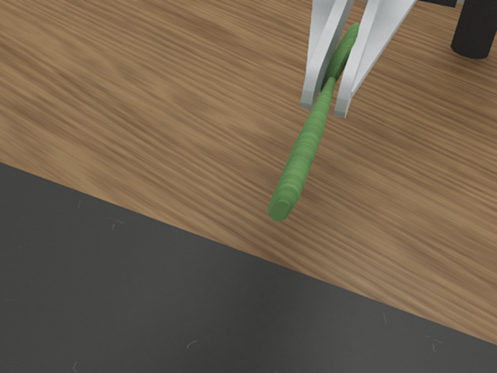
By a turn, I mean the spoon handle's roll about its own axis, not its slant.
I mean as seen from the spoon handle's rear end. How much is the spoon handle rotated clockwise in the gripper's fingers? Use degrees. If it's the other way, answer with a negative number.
-16

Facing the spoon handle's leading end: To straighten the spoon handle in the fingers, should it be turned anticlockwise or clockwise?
anticlockwise
